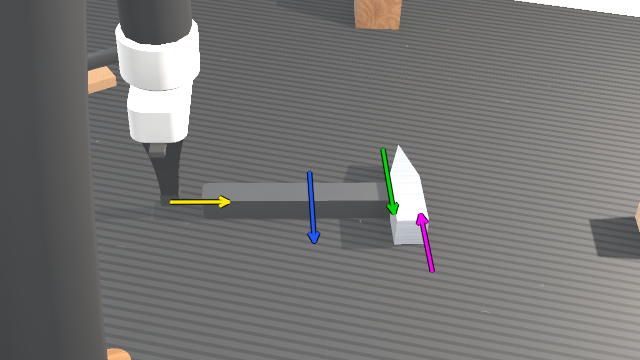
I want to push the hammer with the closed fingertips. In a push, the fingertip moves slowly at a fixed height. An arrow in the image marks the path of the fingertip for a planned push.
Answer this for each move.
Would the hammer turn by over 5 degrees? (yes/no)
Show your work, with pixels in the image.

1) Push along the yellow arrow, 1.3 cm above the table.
Center of mass: (395, 200)
Path: (171, 202) to (228, 201)
The line of the push goes through the center of mass.
That leaves almost no lever to turn it.
Answer: no
